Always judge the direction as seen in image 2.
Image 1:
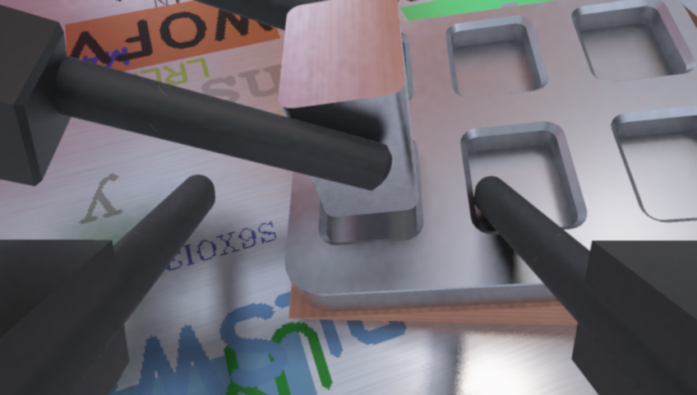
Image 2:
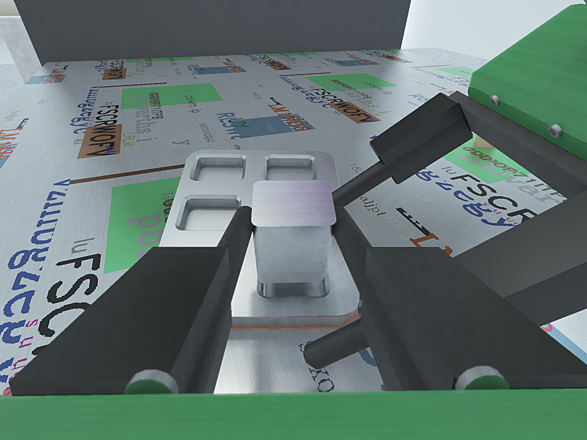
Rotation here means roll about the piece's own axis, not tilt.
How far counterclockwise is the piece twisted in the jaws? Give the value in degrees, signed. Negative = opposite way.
1.6
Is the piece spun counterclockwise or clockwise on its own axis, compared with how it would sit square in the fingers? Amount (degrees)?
Counterclockwise, 1.6 degrees
